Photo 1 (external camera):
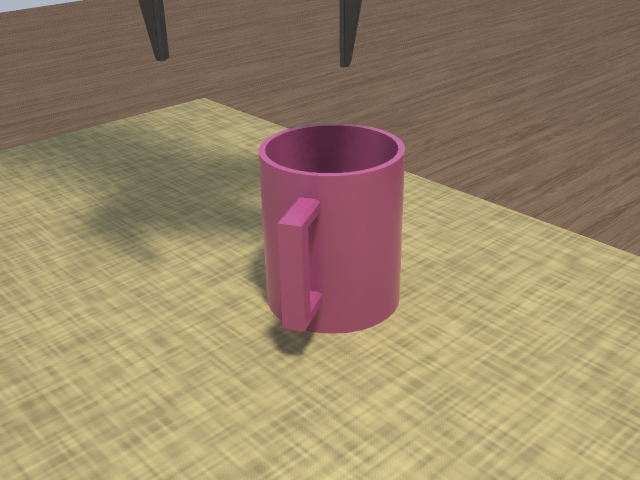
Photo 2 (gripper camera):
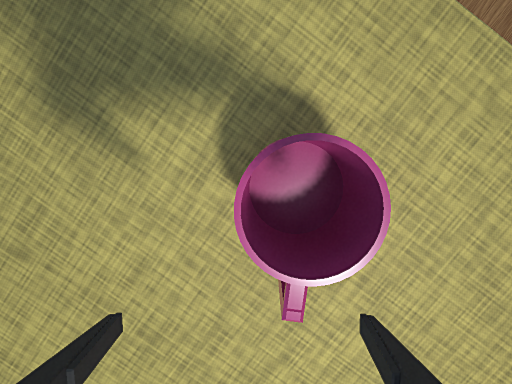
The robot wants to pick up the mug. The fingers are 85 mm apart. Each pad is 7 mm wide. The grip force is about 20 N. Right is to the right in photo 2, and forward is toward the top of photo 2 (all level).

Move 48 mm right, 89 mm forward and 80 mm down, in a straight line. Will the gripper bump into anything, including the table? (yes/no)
no

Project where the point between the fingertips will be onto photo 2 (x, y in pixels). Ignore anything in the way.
(337, 96)

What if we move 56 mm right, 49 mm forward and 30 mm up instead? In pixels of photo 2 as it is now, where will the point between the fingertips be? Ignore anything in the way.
(458, 202)

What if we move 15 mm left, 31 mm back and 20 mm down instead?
(208, 364)

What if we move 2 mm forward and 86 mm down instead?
(250, 246)

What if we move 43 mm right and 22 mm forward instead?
(362, 265)

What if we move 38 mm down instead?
(246, 279)

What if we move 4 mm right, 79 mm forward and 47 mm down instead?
(254, 109)

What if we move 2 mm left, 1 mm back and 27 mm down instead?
(239, 291)
